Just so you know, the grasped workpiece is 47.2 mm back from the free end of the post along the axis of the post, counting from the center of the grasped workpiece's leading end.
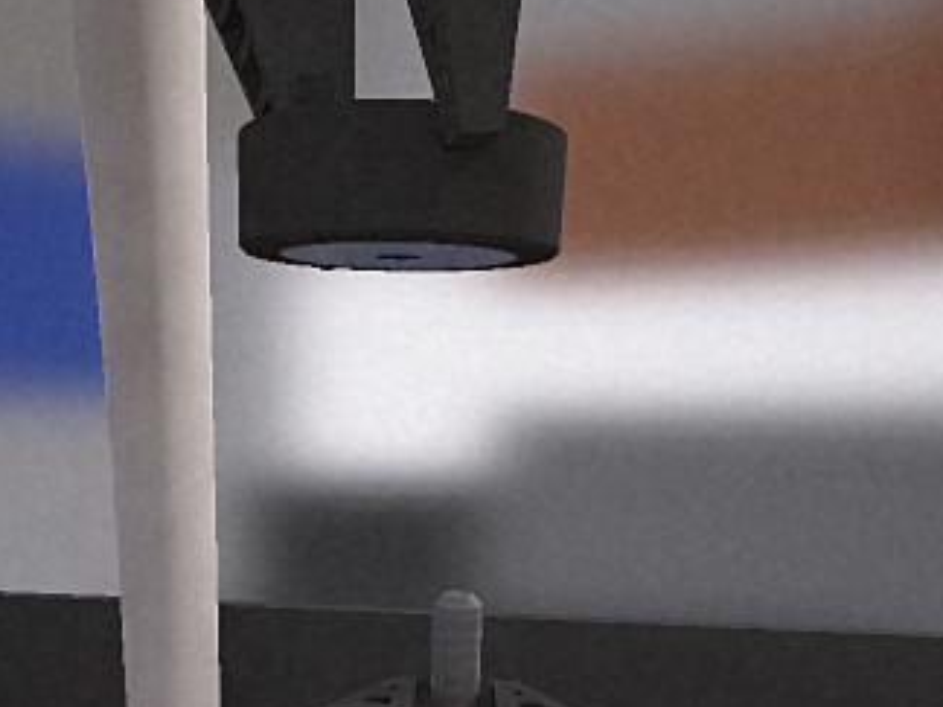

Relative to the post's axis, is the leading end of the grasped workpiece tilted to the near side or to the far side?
far side

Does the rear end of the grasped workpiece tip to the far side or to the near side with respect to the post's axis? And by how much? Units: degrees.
2 deg to the near side

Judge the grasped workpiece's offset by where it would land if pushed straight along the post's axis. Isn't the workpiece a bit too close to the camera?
No
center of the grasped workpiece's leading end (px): (398, 257)
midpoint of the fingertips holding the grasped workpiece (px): (394, 215)
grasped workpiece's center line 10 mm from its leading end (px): (400, 184)
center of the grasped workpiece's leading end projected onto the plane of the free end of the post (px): (393, 570)
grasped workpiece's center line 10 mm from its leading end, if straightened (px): (399, 184)
